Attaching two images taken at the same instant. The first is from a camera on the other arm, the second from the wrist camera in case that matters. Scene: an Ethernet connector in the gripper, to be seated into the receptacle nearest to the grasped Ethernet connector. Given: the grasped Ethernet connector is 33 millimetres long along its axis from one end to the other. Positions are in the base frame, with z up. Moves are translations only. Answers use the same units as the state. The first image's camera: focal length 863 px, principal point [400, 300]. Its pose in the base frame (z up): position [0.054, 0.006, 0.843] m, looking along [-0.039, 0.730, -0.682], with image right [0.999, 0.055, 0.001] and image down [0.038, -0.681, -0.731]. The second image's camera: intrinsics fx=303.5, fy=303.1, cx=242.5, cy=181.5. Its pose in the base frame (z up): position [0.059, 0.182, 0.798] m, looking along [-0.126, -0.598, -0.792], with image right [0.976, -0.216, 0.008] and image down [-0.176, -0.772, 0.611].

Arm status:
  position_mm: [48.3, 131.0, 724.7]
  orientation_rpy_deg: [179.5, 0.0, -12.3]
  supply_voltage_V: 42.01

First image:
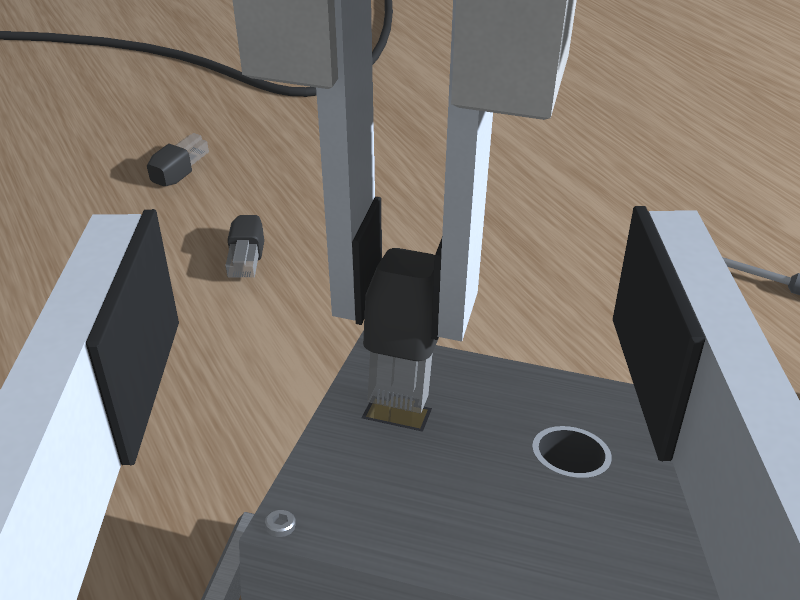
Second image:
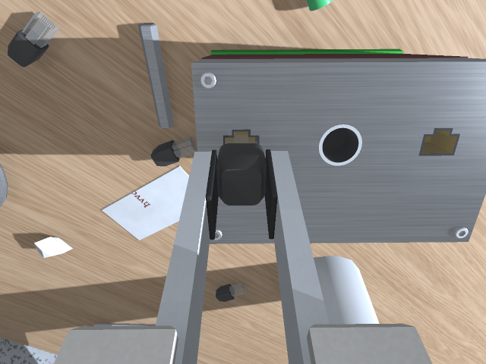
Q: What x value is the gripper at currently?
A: 48.3

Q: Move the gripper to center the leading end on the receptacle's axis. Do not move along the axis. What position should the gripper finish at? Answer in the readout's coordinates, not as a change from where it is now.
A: [48.3, 131.1, 724.7]

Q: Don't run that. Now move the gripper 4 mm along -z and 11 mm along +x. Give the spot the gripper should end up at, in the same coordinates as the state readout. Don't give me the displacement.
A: [59.3, 131.0, 720.7]
